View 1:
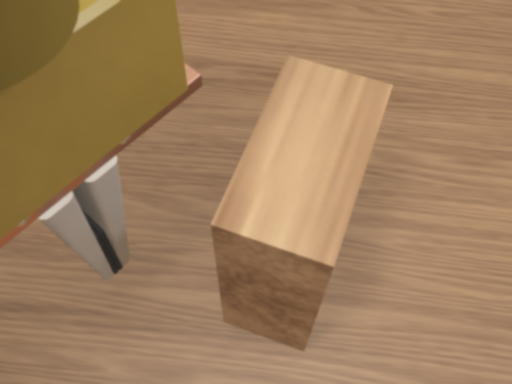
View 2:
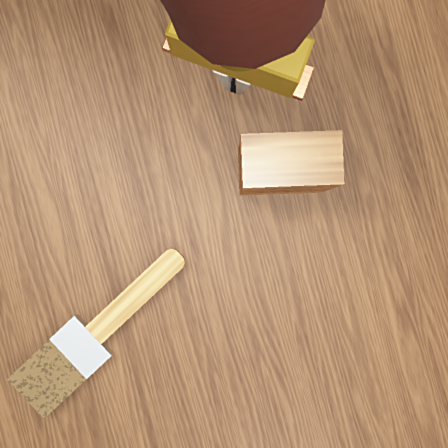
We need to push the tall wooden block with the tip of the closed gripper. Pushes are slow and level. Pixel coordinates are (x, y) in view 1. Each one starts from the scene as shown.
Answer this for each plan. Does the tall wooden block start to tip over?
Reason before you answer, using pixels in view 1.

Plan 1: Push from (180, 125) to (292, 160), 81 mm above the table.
Center of mass: (296, 219)
The push is 81 mm up, and the edge of the base is 17 mm past the center of mass.
Tipping takes table friction over about 0.2, and most tables have more.
Answer: Yes

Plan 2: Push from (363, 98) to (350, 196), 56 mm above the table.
Center of mass: (296, 219)
The push is 56 mm up, and the edge of the base is 33 mm past the center of mass.
Tipping takes table friction over about 0.6, and most tables have less.
Answer: No
